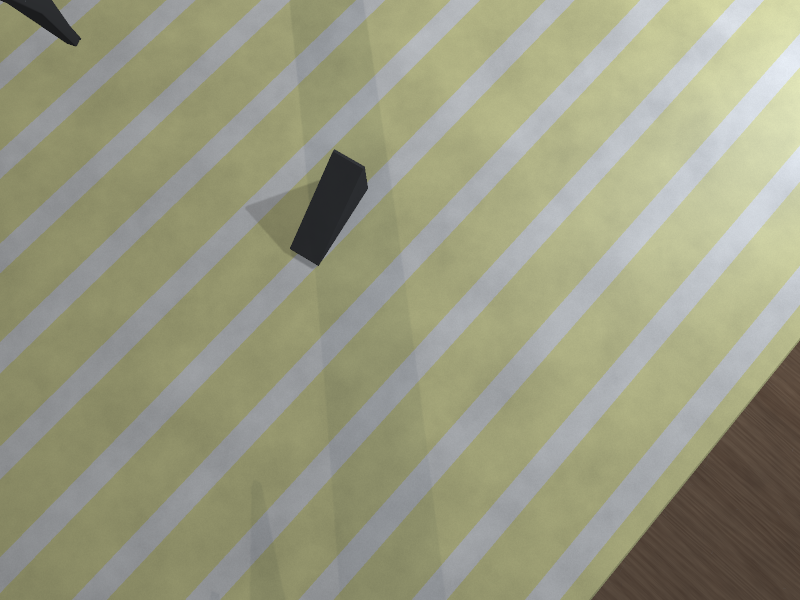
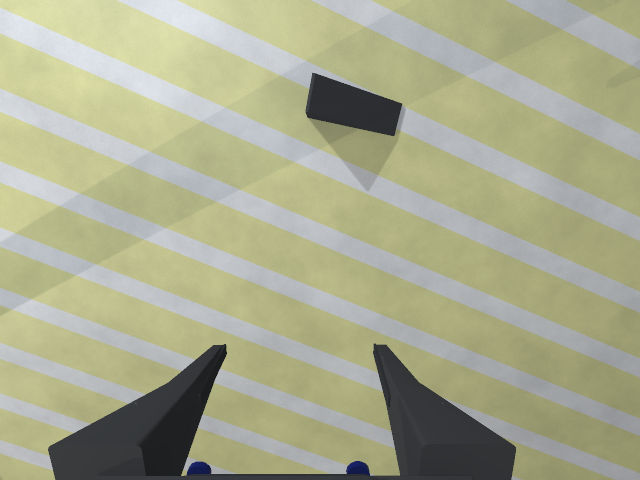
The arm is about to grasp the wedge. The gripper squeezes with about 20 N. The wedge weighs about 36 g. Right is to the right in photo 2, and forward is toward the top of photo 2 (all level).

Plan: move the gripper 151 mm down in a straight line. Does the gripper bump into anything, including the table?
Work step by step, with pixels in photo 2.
Path of the gripper's tip: (299, 348) to (310, 250)
Height above the table: 158 mm to 7 mm
Nothing is in the way.
Answer: No.
